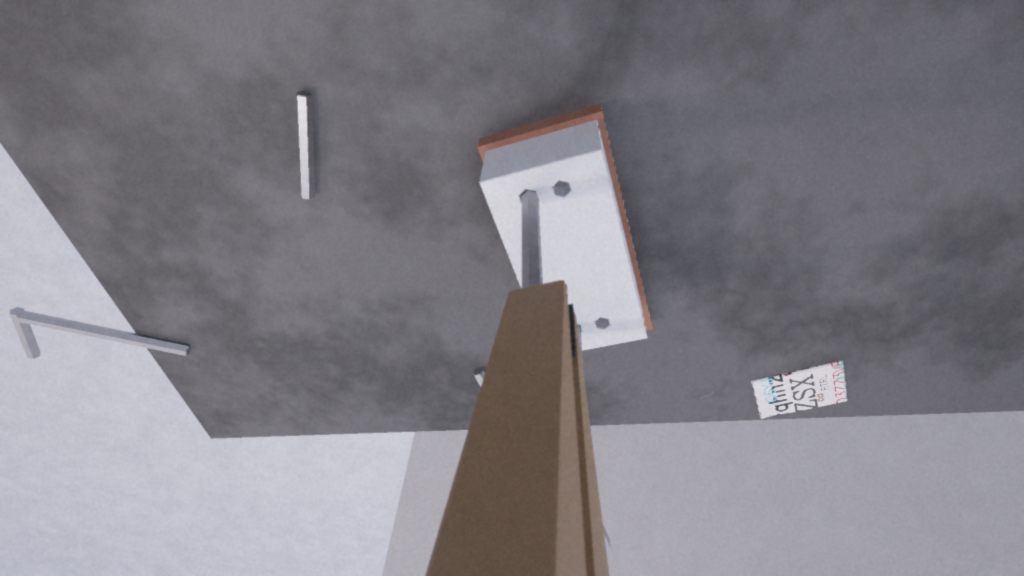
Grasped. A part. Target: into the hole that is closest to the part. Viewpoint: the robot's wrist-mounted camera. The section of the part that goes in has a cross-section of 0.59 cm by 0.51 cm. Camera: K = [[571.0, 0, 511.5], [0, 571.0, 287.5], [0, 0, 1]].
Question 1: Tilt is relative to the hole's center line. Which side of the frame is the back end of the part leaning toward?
Right
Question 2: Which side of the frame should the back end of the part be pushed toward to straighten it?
Left
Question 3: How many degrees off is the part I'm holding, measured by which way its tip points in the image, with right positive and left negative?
-2.2°
